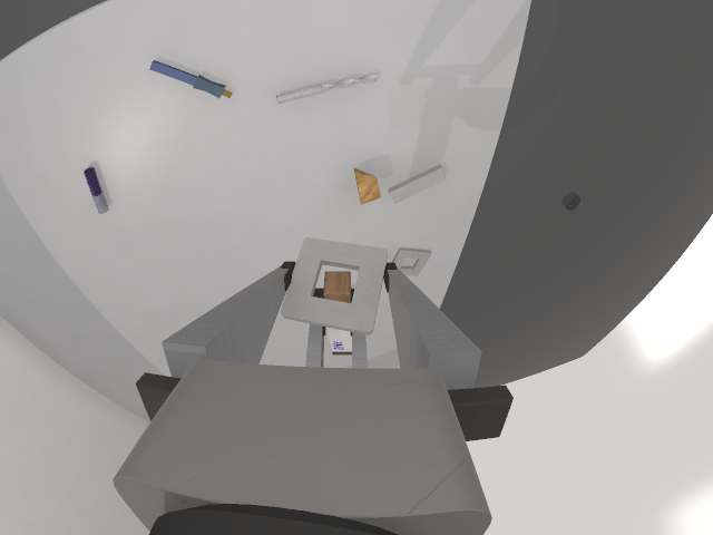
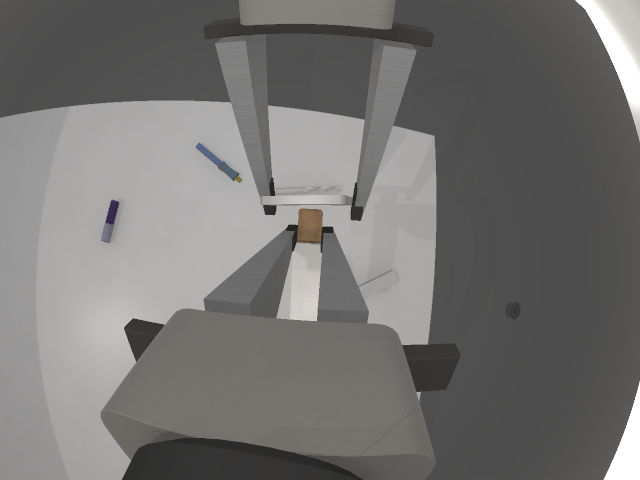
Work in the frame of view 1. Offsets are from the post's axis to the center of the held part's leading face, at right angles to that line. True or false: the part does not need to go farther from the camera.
False

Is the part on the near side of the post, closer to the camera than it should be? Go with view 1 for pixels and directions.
Yes

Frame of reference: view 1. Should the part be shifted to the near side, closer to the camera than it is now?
No

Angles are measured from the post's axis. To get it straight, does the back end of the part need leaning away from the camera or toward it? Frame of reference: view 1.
Away from the camera

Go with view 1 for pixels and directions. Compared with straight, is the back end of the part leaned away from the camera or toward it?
Toward the camera

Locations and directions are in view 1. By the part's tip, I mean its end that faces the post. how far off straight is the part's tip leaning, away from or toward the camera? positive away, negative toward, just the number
+2°

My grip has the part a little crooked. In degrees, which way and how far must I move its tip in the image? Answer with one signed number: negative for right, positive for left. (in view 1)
3°

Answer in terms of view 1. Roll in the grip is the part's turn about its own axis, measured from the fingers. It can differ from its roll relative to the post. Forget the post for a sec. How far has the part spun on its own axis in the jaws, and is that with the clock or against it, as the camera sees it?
11 degrees with the clock

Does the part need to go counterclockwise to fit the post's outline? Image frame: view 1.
Yes

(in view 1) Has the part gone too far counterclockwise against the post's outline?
No
